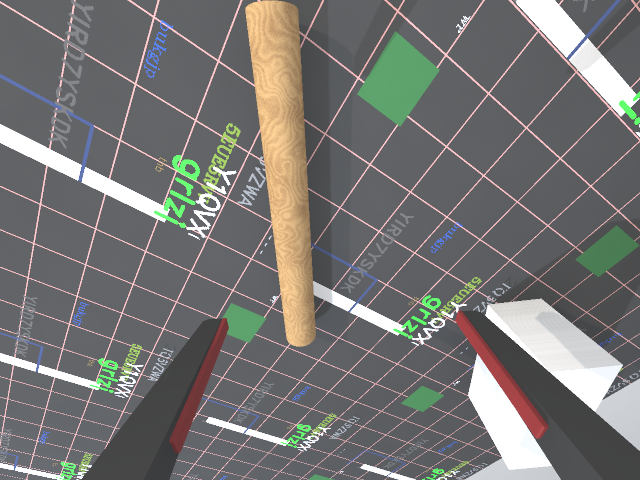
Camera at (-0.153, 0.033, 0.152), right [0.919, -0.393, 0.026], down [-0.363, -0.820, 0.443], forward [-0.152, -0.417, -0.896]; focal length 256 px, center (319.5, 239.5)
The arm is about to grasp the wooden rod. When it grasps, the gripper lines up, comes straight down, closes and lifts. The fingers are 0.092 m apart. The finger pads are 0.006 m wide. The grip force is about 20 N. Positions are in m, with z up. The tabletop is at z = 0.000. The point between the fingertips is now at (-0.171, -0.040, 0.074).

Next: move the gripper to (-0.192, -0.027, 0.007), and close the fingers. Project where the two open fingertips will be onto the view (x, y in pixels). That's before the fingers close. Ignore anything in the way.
(220, 241) and (367, 237)

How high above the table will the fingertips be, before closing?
0.007 m

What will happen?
It's held firmly, and lifts cleanly.

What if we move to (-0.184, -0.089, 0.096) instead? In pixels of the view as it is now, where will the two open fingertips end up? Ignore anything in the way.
(250, 452) and (472, 443)

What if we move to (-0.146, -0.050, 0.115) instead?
(286, 433) and (636, 420)

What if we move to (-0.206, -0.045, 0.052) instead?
(187, 318) and (368, 313)
